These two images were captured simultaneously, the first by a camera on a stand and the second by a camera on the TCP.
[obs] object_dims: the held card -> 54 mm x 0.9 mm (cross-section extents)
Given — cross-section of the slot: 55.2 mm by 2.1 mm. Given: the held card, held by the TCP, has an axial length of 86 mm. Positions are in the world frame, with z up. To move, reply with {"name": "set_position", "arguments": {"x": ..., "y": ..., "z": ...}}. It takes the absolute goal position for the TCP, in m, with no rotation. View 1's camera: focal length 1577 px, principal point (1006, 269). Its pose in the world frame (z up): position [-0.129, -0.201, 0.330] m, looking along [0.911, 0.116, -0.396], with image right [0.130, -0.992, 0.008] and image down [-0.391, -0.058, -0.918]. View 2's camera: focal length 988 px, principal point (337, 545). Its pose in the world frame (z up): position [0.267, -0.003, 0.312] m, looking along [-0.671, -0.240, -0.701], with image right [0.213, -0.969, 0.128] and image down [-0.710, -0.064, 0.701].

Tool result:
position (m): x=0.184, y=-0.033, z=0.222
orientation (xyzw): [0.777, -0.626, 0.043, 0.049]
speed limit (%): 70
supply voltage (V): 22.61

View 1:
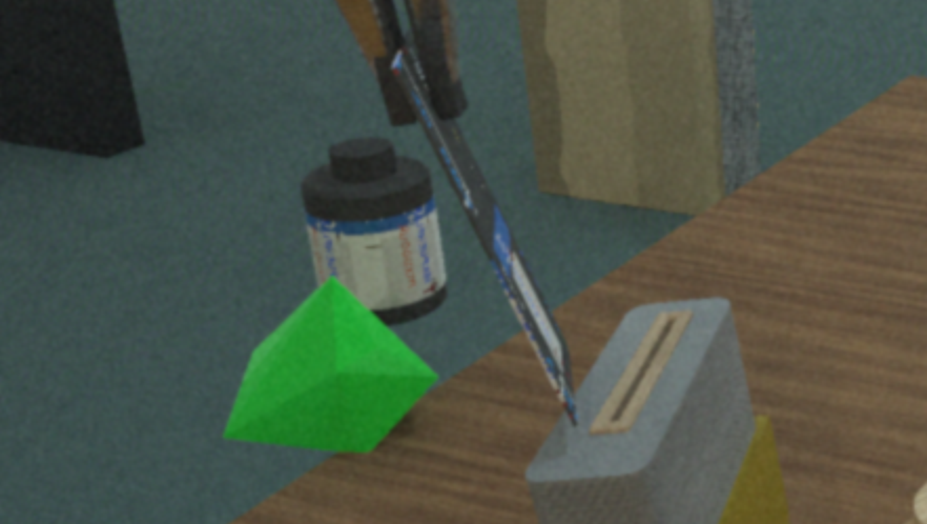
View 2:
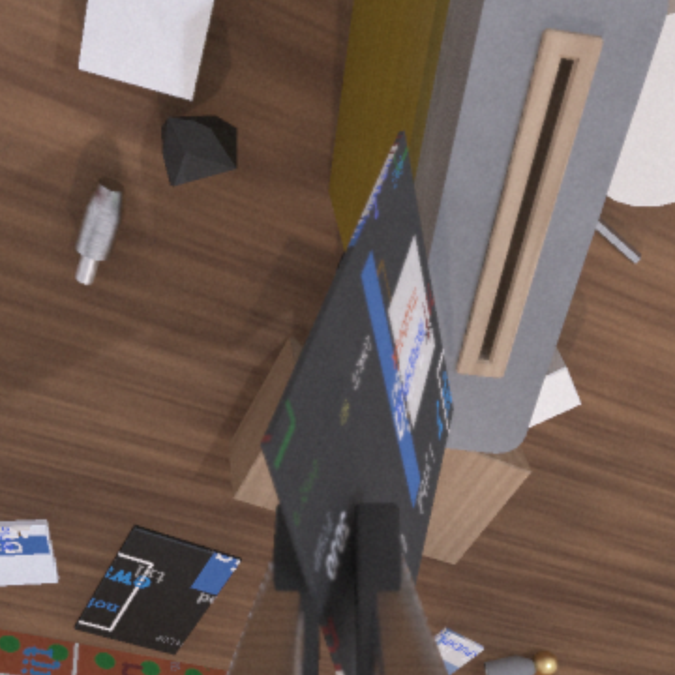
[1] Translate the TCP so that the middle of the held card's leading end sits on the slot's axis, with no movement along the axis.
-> {"name": "set_position", "arguments": {"x": 0.197, "y": -0.046, "z": 0.224}}
